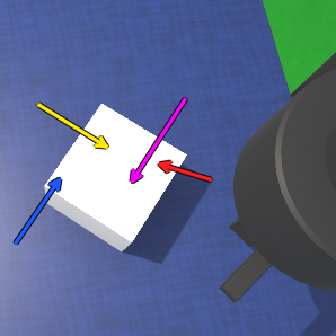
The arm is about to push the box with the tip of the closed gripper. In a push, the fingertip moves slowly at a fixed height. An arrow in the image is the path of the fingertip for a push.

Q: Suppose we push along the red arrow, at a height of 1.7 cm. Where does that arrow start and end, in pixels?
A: From [210, 179] to [160, 164]

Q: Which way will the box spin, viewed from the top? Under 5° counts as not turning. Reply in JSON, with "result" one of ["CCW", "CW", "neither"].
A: {"result": "CCW"}
